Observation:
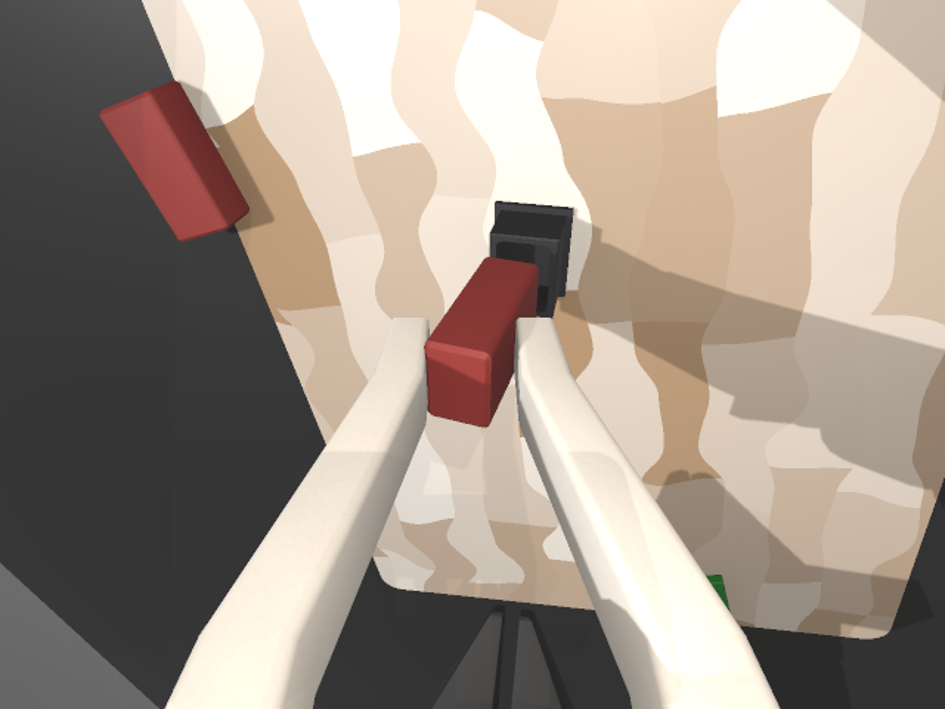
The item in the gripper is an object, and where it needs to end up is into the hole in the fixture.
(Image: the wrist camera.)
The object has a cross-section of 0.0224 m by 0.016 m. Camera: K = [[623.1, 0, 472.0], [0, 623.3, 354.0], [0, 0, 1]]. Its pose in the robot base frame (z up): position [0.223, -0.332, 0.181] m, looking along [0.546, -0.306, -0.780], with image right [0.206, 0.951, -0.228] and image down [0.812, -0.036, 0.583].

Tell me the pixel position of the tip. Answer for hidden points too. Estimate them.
[510, 293]
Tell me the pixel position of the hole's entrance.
[522, 277]
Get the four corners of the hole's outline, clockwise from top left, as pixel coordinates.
[496, 240], [551, 246], [546, 313], [494, 306]
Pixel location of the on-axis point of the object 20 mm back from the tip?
[489, 331]
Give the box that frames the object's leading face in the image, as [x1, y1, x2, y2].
[487, 258, 536, 327]
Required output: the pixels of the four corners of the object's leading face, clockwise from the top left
[488, 258], [536, 266], [531, 327], [487, 319]
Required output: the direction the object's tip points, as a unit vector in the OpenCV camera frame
[0.33, -0.56, 0.76]
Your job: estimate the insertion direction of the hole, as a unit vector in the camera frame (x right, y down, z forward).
[0.23, -0.58, 0.78]
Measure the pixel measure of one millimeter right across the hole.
3.4
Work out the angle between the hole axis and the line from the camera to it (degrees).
31
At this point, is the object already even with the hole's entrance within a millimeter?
no
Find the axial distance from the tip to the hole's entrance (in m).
0.011
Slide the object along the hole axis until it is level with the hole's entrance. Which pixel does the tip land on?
[516, 275]
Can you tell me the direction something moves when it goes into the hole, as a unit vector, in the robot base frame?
[0.00, 0.00, -1.00]
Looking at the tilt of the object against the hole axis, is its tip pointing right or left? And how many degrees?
6 degrees right
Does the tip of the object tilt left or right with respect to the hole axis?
right
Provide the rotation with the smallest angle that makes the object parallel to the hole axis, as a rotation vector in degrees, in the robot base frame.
[-6, 2, 0]
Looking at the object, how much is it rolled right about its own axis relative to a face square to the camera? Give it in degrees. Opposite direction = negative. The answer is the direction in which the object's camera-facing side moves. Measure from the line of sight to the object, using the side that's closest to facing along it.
-23
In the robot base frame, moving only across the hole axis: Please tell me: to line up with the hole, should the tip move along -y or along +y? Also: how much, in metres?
0.001 m +y
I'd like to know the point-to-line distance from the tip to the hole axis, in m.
0.002
